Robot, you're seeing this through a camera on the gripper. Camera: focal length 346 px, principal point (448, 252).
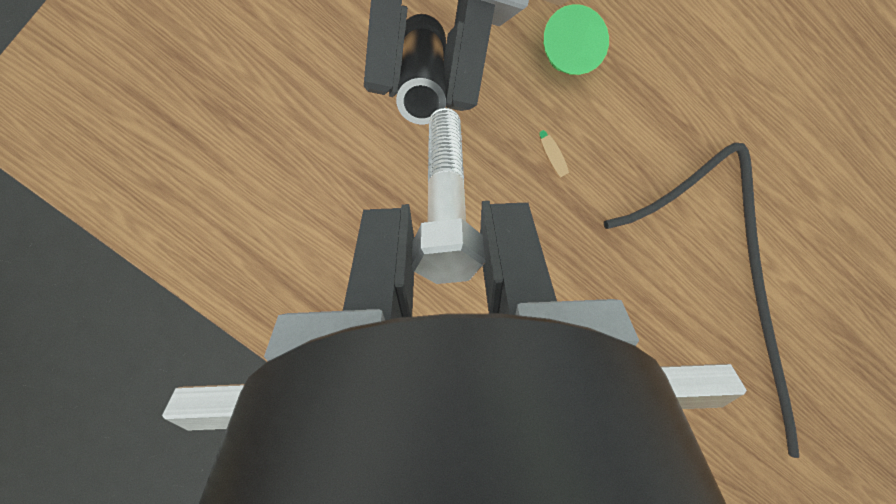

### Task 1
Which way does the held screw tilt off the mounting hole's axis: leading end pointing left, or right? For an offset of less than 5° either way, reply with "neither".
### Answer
neither
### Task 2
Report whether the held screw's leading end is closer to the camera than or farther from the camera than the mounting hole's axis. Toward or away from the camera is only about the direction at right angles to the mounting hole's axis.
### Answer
farther
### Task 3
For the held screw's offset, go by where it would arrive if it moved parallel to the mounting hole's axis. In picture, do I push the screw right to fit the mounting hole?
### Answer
No
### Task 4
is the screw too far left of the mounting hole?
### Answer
no
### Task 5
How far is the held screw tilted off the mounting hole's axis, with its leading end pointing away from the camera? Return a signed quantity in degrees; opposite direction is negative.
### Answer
-2
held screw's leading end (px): (444, 121)
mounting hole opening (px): (421, 102)
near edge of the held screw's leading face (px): (444, 107)
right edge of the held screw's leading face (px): (459, 121)
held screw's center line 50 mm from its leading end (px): (446, 225)
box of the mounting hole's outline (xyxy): [403, 85, 439, 118]
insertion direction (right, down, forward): [-0.03, -0.81, 0.59]
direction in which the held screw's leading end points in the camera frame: [-0.02, -0.83, 0.56]
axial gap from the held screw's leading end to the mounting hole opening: 3 mm
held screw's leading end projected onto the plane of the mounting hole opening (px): (444, 117)
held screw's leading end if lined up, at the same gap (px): (421, 106)
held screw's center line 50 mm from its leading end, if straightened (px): (449, 221)
